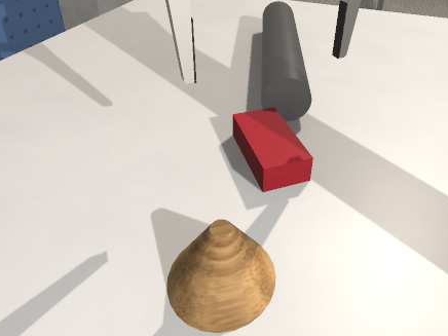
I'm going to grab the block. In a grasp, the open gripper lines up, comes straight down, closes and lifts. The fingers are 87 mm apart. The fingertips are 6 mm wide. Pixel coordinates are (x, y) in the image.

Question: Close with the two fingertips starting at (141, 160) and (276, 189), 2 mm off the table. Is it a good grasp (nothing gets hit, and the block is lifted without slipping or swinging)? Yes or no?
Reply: No
